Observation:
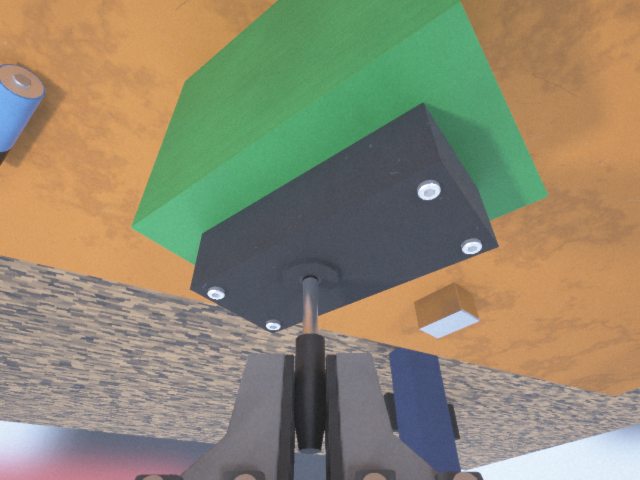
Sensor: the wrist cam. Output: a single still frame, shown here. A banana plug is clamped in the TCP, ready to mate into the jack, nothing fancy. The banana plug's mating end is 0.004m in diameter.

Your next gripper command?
It's lined up and straight, so push it straight in.
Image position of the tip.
(310, 279)
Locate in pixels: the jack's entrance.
(310, 279)
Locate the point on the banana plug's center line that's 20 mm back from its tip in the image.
(310, 347)
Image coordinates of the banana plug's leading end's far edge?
(310, 282)
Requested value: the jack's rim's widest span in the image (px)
16
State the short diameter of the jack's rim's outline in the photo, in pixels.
9
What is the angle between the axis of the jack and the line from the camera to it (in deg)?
56.0
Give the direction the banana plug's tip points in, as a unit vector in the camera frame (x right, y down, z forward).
[-0.01, -0.77, 0.64]
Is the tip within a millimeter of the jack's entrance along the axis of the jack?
yes
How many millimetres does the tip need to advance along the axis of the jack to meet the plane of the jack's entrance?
0.2 mm
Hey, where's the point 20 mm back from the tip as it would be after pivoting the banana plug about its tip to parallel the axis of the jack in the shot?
(310, 347)
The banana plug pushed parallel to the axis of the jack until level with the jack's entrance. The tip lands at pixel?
(310, 279)
